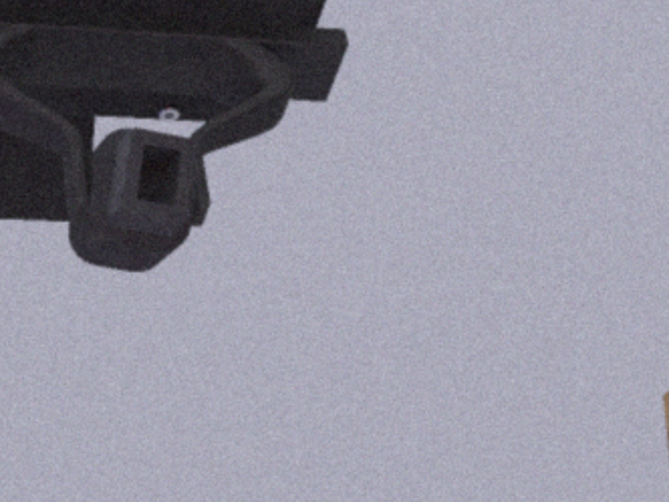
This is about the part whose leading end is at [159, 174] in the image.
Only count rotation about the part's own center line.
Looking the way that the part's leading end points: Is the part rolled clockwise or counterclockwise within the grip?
counterclockwise
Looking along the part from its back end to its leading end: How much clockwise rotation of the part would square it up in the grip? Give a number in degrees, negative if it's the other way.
8
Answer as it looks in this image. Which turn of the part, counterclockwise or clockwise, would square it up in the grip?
counterclockwise
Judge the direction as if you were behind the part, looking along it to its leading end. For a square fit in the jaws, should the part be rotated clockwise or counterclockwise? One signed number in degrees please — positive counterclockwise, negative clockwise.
-8
